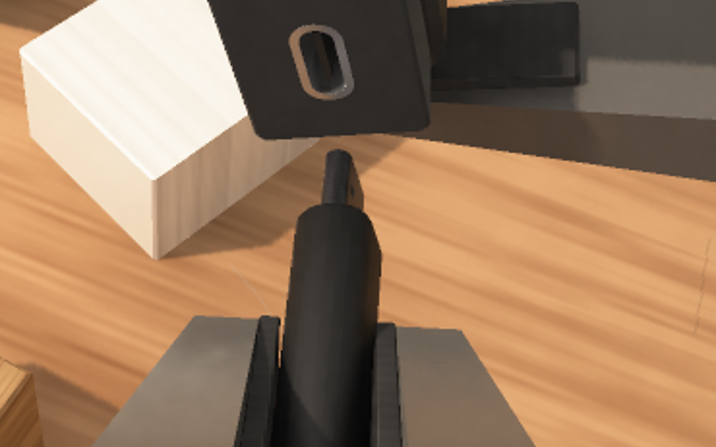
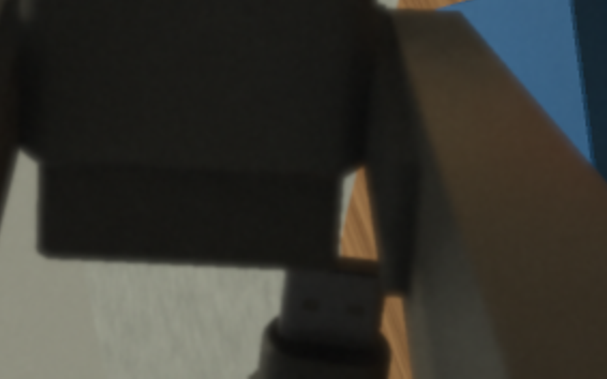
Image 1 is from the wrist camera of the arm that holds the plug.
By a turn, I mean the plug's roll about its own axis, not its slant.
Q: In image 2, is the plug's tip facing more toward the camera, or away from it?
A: toward

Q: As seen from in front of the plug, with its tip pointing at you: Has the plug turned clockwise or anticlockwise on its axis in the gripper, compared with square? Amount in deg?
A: 14° clockwise
